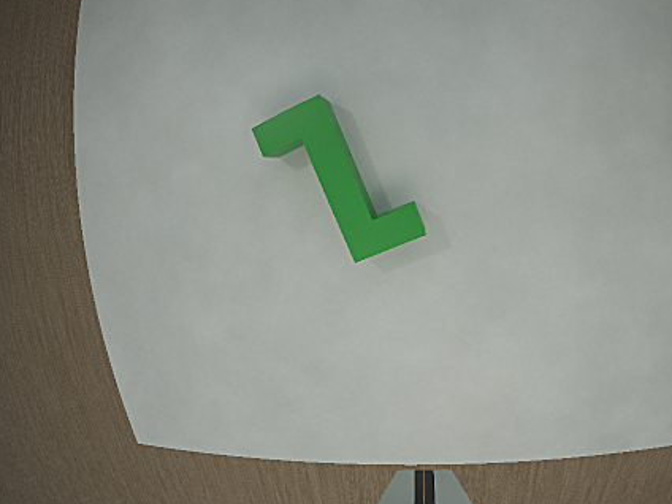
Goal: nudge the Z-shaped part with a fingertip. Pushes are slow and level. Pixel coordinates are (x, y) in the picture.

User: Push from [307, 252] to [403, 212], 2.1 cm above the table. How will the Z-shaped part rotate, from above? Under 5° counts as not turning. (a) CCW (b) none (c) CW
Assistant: a
